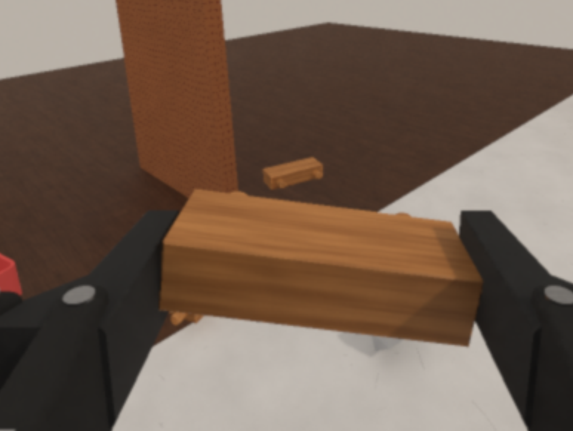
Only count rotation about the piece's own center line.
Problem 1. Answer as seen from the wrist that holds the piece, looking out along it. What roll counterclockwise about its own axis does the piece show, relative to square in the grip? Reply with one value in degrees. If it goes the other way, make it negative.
-8
